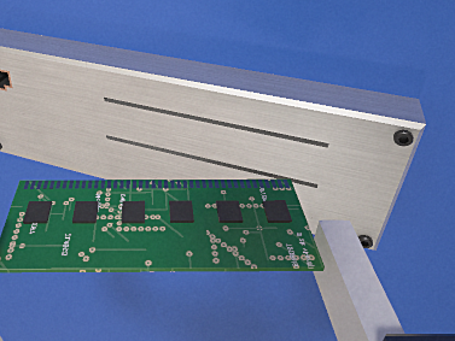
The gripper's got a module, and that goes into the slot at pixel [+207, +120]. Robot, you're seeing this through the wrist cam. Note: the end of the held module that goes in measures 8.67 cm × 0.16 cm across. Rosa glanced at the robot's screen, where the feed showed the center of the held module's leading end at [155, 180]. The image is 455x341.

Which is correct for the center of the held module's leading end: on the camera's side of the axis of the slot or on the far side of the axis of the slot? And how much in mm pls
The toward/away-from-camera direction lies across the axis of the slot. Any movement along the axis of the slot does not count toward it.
far side, 3 mm
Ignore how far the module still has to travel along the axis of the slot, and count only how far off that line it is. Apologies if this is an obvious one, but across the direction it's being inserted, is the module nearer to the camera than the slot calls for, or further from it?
further
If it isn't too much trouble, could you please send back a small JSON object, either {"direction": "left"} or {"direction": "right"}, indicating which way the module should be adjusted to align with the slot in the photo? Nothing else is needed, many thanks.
{"direction": "right"}
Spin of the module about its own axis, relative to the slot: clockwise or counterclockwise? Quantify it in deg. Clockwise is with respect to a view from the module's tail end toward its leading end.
0 deg
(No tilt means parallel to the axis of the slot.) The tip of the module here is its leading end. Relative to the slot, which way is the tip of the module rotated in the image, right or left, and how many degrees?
Left, 19 degrees
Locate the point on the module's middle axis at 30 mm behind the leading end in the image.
[157, 263]
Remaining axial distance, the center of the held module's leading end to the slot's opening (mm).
37 mm
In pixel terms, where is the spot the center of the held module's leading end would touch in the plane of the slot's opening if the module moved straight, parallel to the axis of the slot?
[186, 116]
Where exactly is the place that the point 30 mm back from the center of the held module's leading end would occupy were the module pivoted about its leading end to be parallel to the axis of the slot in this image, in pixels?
[118, 257]
